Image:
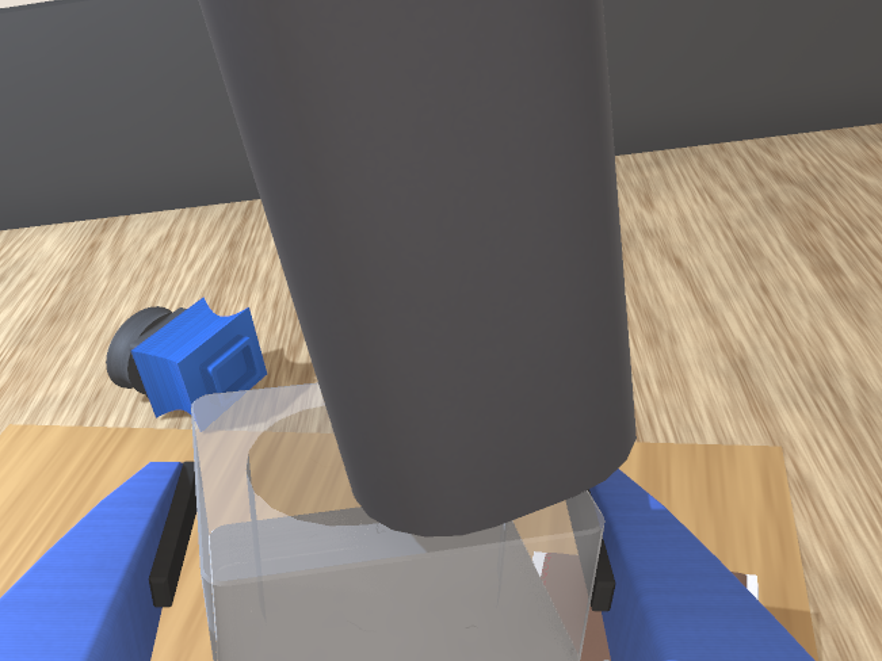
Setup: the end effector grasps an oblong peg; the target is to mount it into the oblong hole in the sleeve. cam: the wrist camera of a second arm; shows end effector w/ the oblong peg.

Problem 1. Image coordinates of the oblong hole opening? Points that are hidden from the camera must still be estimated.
(381, 455)
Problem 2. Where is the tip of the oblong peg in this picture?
(492, 453)
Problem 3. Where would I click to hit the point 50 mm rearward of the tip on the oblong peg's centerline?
(412, 38)
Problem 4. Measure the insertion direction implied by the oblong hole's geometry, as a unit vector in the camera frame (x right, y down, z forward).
[-0.01, 0.84, 0.55]
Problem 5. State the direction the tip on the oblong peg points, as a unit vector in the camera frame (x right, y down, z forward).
[0.21, 0.80, 0.56]
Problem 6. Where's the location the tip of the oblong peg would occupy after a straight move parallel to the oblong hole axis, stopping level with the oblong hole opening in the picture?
(488, 492)
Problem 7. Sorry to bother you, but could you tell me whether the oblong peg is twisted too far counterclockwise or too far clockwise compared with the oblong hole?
Counterclockwise
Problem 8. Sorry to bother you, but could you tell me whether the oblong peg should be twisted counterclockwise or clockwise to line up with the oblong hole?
Clockwise
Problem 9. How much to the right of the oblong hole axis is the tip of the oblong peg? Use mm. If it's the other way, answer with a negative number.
14.2
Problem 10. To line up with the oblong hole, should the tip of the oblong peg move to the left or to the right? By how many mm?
left, 14.2 mm
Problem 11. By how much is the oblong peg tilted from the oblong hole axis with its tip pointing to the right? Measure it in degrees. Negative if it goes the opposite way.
12
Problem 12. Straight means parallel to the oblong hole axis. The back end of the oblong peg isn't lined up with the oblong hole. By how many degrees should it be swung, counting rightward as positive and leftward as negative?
+12°
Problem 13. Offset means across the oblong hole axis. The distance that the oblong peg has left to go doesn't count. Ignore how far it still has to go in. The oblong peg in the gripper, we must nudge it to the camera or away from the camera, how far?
Away from the camera, 6.8 mm.
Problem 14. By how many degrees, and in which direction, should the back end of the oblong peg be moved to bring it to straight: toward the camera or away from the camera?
2°, away from the camera
